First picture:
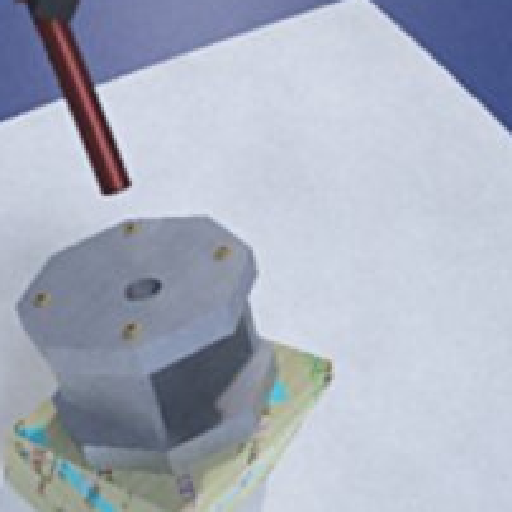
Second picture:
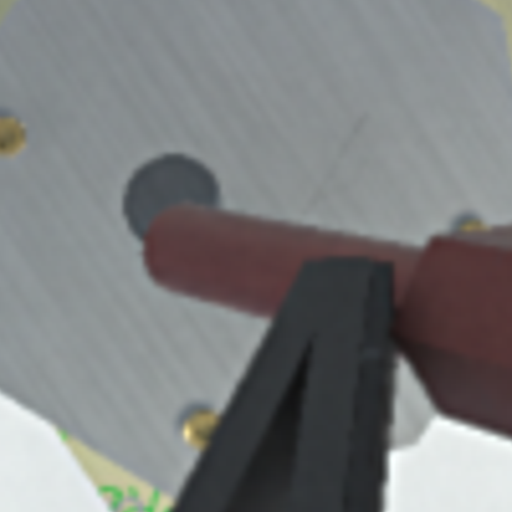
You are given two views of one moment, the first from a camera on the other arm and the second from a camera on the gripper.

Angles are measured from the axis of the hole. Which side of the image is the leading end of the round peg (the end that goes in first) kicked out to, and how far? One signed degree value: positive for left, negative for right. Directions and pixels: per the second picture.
19°

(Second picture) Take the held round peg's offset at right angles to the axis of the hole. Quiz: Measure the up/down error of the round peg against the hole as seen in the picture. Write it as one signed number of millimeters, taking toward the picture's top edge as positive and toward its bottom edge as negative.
-1.3 mm

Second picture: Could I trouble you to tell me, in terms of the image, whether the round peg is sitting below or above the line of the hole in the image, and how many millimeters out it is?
Below, 1.3 mm
